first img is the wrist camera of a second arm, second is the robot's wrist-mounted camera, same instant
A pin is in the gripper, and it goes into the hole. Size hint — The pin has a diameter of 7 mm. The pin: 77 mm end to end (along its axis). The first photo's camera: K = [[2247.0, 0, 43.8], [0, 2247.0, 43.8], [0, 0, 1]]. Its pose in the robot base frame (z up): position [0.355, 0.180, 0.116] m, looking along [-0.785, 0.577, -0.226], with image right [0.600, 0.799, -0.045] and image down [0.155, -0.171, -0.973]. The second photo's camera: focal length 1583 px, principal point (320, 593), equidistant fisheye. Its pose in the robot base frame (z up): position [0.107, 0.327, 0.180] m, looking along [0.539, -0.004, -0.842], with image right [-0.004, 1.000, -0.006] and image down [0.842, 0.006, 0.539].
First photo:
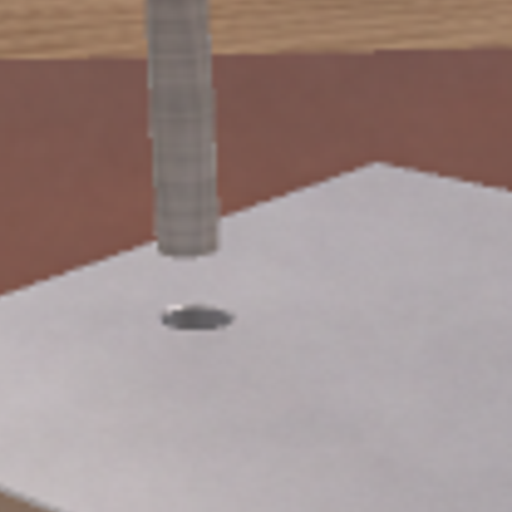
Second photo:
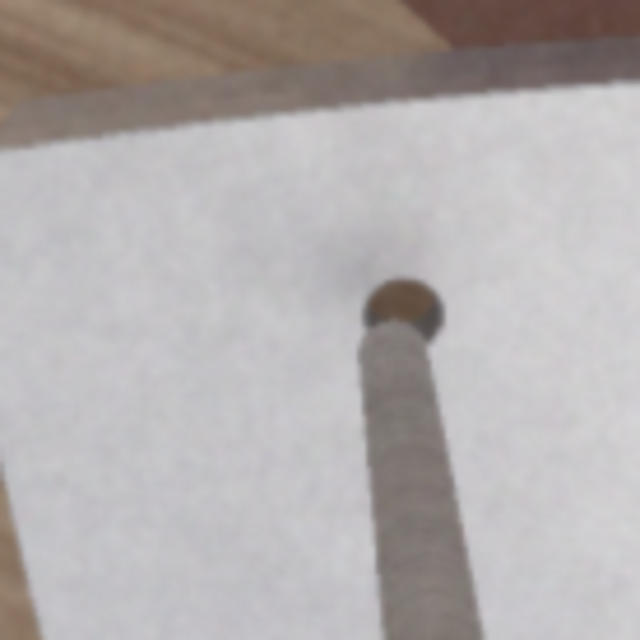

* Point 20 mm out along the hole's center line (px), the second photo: (412, 400)
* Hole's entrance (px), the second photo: (403, 316)
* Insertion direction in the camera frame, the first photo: [0.05, 0.97, 0.23]
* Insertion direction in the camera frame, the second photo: [0.01, -0.54, 0.84]
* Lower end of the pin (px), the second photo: (393, 354)
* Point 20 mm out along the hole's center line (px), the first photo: (192, 147)
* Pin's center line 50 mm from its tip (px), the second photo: (430, 615)

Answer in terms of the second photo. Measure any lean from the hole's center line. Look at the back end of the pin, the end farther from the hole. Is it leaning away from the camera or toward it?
Toward it

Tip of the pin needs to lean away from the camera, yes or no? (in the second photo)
No
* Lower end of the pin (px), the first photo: (188, 249)
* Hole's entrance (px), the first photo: (197, 317)
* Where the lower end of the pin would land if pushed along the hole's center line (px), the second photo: (390, 320)
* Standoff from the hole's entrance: 8.5 mm
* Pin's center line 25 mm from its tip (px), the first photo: (178, 29)
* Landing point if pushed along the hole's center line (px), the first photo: (190, 321)
